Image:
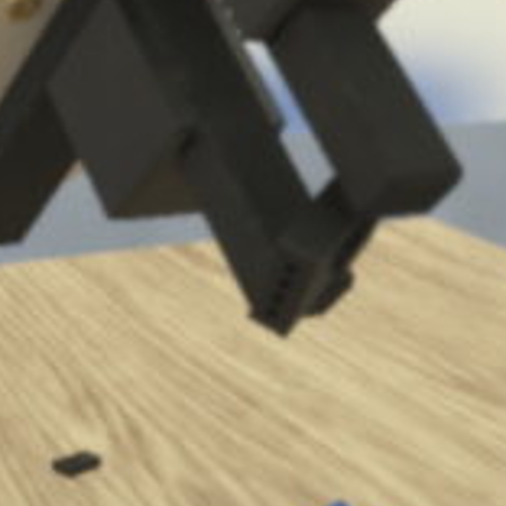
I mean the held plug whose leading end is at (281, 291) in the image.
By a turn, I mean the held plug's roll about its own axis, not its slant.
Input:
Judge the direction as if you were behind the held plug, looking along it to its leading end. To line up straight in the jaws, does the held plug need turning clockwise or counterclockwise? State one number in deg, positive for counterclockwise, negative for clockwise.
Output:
15
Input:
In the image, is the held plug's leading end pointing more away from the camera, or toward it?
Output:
toward
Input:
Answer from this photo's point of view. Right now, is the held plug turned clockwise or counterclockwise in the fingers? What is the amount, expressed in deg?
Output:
counterclockwise, 15°
